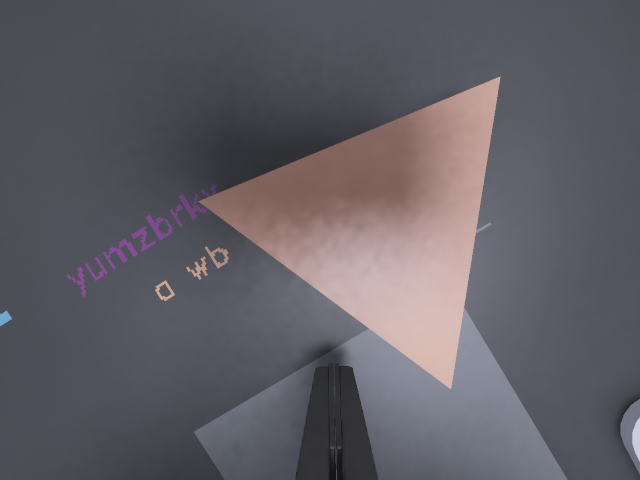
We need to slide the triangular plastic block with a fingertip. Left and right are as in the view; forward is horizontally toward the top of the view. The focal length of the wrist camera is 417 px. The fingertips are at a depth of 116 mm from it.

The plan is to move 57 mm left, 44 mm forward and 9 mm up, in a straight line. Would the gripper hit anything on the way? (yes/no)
no

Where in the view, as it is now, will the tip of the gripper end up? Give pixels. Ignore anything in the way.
(107, 220)

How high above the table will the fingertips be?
23 mm

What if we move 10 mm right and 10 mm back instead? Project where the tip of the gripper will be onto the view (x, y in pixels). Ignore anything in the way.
(368, 415)

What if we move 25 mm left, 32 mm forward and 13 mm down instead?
(252, 260)
